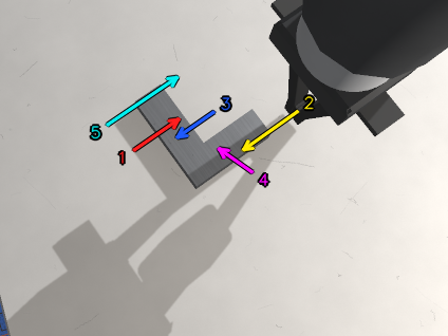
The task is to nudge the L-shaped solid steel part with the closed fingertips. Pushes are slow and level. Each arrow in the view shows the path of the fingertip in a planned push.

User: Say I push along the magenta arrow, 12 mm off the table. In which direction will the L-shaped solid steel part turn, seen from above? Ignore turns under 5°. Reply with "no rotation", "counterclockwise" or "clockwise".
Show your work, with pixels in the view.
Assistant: The push goes from (251, 172) to (219, 149).
In the view, it goes mostly left.
The center of mass is at (199, 138).
The push's line passes through the center of mass.
Pushing left, through the center of mass, slides it with almost no turn.
Answer: no rotation
